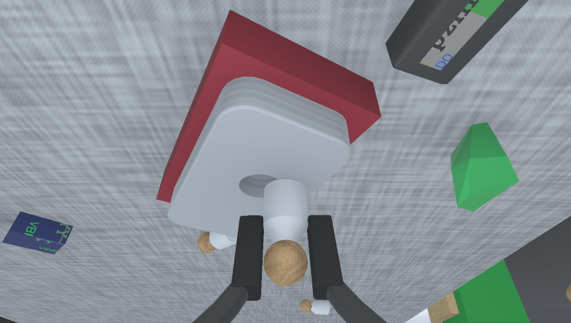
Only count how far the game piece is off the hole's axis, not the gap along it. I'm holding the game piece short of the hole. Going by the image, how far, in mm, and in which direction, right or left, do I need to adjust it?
9.7 mm, left

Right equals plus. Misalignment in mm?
9.7 mm

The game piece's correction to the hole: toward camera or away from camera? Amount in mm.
Toward camera, 1.1 mm.

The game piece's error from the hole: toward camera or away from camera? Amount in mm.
Away from camera, 1.1 mm.

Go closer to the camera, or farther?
Closer.
